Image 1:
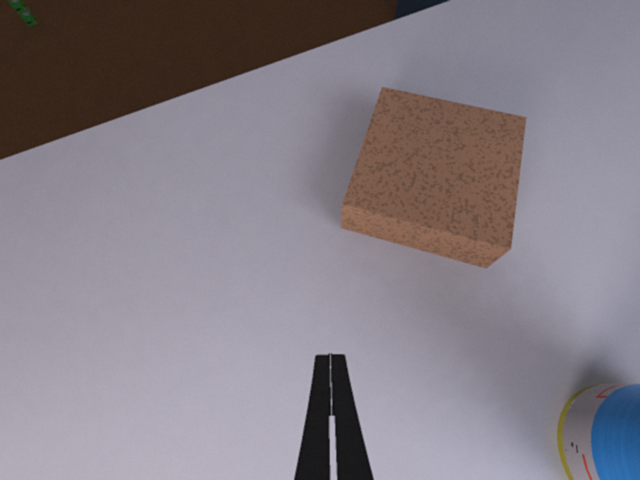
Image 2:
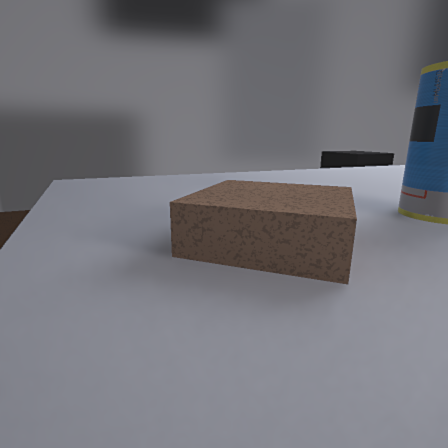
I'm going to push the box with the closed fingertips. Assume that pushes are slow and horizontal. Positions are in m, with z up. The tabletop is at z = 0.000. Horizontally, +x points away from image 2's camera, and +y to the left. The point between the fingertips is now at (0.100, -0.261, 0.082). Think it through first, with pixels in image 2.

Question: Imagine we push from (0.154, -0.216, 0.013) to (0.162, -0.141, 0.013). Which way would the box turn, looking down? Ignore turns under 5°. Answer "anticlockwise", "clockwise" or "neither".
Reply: Center of mass: (271, 218)
Path: (394, 231) to (268, 226)
Looking along the push, its line passes 0.010 m left of the center of mass.
Pushing on the left turns it clockwise.
Answer: clockwise
